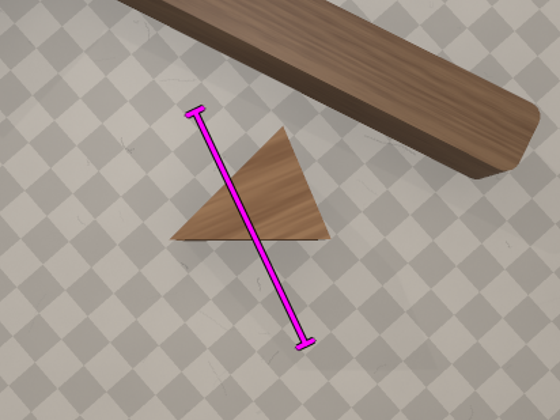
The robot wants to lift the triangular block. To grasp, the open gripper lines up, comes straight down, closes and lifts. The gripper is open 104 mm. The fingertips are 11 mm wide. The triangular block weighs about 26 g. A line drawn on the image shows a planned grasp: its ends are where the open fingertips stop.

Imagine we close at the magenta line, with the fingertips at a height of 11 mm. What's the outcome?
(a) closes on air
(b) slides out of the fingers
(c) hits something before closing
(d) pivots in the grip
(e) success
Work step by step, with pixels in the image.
Open fingertips: [195, 111] and [305, 344]
Way in: clear.
The fingers overlap it by 28 mm from their tips.
Width at the pads: 26 mm
Once gripped, the pads press on it about 20° from head-on.
Weight: about 26 g
Center of mass: [259, 205], 7 mm horizontally from the middle of where it's gripped
The pads can hold that.
Answer: e
